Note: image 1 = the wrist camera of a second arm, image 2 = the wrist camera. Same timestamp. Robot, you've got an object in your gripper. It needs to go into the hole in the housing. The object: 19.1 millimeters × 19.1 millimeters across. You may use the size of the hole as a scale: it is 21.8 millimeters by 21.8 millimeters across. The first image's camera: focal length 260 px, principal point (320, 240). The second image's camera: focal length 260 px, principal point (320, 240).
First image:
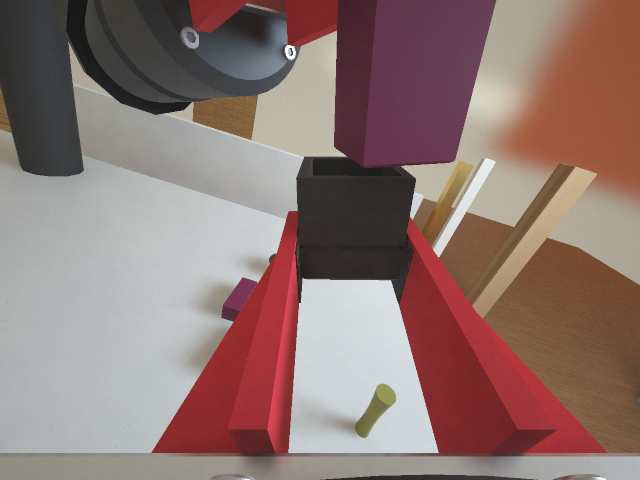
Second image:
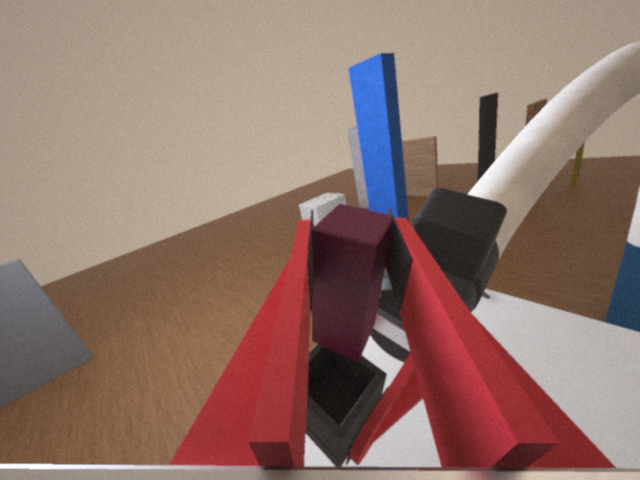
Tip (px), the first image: (387, 155)
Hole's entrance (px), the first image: (350, 165)
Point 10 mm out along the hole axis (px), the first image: (352, 126)
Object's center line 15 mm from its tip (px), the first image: (397, 74)
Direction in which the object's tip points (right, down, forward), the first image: [0.00, 0.87, 0.50]
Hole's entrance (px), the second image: (334, 377)
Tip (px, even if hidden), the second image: (344, 333)
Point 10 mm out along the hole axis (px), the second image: (335, 361)
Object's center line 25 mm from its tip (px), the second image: (348, 287)
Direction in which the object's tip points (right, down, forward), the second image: [-0.01, 0.84, 0.54]
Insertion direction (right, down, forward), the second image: [0.02, 0.82, 0.57]
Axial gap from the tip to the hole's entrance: 5.2 mm
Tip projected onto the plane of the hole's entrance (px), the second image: (343, 341)
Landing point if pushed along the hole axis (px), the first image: (384, 178)
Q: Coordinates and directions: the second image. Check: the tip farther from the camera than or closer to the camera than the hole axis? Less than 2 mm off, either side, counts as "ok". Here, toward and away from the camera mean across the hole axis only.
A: Farther
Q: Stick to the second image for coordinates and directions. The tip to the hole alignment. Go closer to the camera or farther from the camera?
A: Closer
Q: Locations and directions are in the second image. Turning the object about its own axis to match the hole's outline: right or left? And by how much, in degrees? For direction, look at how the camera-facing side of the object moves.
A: 14.1° left
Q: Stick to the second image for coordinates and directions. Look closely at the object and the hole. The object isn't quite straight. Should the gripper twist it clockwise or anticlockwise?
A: clockwise
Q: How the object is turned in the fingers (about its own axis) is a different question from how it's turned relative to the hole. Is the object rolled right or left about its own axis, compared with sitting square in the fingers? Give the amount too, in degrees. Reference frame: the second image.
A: 27.1° left
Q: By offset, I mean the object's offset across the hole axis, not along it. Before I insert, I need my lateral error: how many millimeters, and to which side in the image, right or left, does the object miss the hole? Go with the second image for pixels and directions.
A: 2.8 mm, right
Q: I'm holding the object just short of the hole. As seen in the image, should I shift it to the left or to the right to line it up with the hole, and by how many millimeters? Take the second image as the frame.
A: To the left, 2.8 mm
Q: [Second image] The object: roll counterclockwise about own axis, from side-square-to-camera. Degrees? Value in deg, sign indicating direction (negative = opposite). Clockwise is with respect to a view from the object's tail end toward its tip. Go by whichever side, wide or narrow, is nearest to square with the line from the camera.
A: -18.7
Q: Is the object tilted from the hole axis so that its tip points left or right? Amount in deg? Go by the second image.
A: 1.3° left
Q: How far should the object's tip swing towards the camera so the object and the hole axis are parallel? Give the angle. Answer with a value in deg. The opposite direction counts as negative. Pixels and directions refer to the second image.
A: -1.9
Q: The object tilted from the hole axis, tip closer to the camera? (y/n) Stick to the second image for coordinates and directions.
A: Yes
